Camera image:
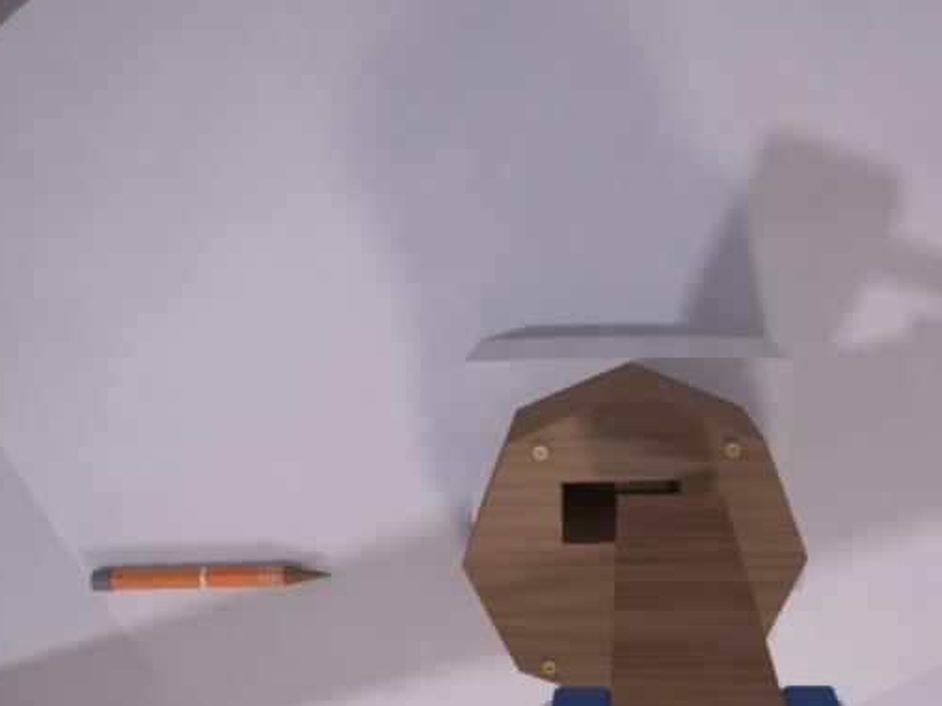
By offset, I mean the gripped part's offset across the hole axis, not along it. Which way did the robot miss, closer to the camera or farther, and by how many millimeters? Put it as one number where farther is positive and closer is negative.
+3.1 mm

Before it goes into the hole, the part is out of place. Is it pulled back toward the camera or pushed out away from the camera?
Pushed out

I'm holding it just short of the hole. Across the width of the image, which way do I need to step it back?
To the left.

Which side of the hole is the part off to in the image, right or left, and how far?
Right, 12.8 mm

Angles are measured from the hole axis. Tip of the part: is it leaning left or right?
Right.

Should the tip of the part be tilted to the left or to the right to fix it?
The tip should be tilted to the left.

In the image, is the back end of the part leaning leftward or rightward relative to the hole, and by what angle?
Leftward, 3°
